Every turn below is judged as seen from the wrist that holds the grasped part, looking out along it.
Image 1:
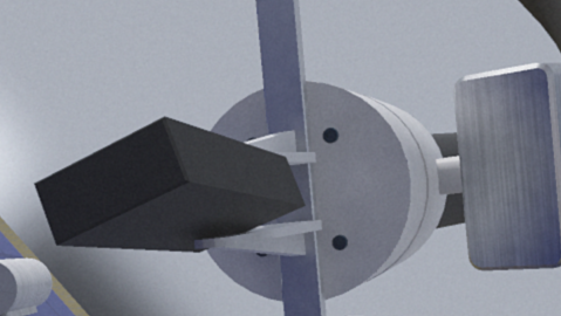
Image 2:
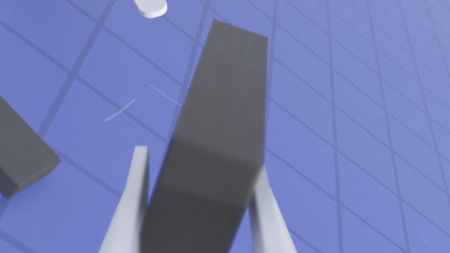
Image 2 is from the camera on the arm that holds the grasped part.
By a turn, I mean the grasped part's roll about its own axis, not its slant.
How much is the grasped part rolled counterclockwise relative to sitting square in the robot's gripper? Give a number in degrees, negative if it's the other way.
-18
